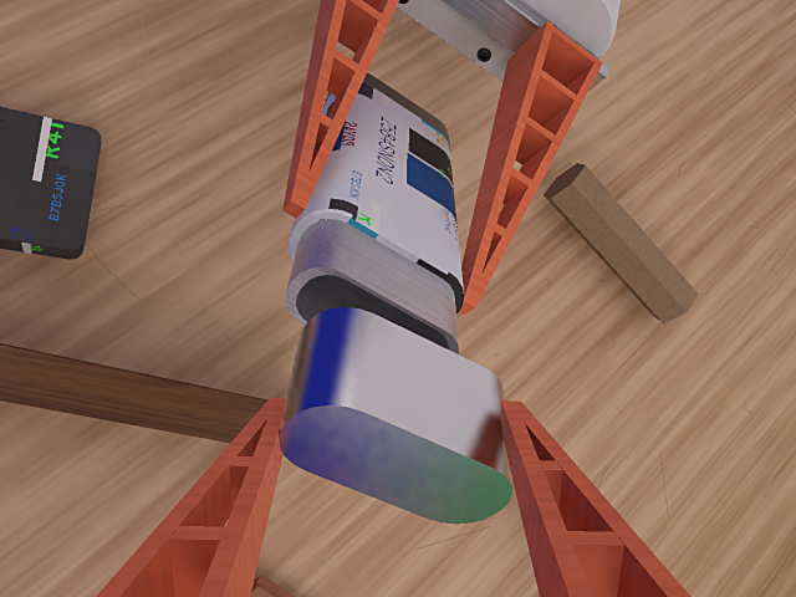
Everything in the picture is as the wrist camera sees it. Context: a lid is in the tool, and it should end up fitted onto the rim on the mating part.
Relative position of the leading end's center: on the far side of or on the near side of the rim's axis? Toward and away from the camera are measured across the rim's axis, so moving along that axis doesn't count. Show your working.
Leading end at [403, 369], rim at [373, 327]
Gap along the axis ≈ 11.0 mm
Pushed straight on, it lands at [403, 336]
Its miss has a component of 7.3 px to the far side
Scale that way ≈ 3.67 px/mm
Offset = 7.3 / 3.67 = 2.0 mm
Answer: far side
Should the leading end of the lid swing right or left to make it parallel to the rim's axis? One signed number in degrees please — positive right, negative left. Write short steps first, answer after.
Leading end at [403, 369]
20 mm back along its center line: [399, 450]
If it were straight, that would be at [402, 442]
The difference has a component of 2.1 px left
At about 5.5 px/mm, that's 2.1 / 5.5 = 0.4 mm
Its back end leans asin(0.4 / 20) = 1° that way, so its leading end points right
Answer: -1
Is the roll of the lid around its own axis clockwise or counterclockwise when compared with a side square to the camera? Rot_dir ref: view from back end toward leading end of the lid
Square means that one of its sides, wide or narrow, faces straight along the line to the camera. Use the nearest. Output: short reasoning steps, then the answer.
Across its leading end, its midline runs from [305, 324] to [491, 411]
Square to the camera, that would run from [293, 364] to [513, 375]
So it's rolled about 31° clockwise
Answer: clockwise
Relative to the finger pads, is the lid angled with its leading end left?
no
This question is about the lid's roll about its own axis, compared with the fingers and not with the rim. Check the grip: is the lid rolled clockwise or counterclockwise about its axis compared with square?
clockwise
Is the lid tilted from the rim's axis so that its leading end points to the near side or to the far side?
near side
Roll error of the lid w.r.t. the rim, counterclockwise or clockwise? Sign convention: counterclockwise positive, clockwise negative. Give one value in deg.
2
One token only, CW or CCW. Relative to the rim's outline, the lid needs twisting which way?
CW
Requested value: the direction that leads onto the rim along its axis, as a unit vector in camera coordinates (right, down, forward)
[0.03, -0.58, 0.81]
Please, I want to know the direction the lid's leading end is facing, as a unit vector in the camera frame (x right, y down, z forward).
[0.05, -0.66, 0.75]
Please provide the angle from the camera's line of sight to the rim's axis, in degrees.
38°
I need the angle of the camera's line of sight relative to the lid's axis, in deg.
47°
